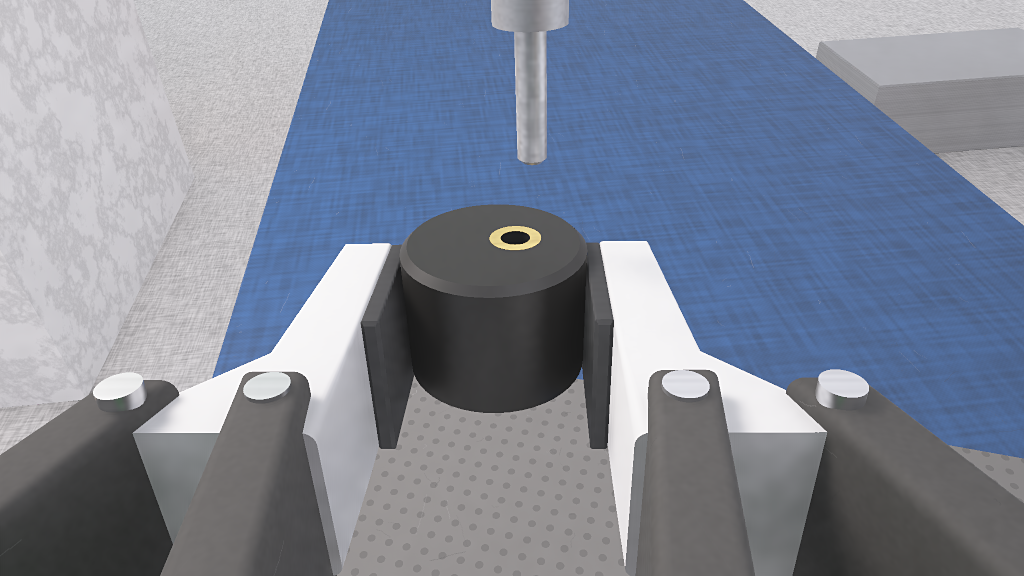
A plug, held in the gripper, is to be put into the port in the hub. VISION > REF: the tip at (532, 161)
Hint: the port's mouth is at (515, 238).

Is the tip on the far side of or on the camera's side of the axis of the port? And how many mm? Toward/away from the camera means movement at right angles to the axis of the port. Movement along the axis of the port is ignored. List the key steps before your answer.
Tip at (532, 161), port at (515, 238)
Gap along the axis ≈ 10.7 mm
Pushed straight in, it lands at (532, 231)
Its miss has a component of 6.1 px away from the camera
Scale that way ≈ 3.24 px/mm
Offset = 6.1 / 3.24 = 1.9 mm
Answer: 1.9 mm to the far side
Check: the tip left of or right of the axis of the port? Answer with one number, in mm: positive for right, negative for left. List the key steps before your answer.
Tip at (532, 161), port at (515, 238)
Gap along the axis ≈ 10.7 mm
Pushed straight in, it lands at (532, 231)
Its miss has a component of 17.2 px right
Scale that way ≈ 7.02 px/mm
Offset = 17.2 / 7.02 = 2.5 mm
Answer: 2.5
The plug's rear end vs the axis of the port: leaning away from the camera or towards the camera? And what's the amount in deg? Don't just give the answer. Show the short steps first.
Tip at (532, 161)
10 mm back along its center line: (531, 88)
If it were straight, that would be at (532, 87)
The difference has a component of 0.4 px towards the camera
At about 2.23 px/mm, that's 0.4 / 2.23 = 0.2 mm
Its rear end leans asin(0.2 / 10) = 1° that way, so its tip points away from the camera
Answer: 1 degree towards
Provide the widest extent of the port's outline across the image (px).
30
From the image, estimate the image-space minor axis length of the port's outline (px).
14
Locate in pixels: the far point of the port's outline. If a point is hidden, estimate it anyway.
(515, 231)
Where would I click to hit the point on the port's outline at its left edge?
(500, 238)
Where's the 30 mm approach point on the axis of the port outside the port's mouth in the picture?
(511, 14)
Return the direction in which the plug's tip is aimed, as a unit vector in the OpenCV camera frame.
[0.03, 0.84, 0.54]
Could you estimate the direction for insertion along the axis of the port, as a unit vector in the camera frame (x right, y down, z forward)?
[0.02, 0.85, 0.52]
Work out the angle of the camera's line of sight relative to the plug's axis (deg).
67
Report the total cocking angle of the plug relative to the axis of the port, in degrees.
1
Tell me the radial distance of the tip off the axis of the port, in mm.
3.1
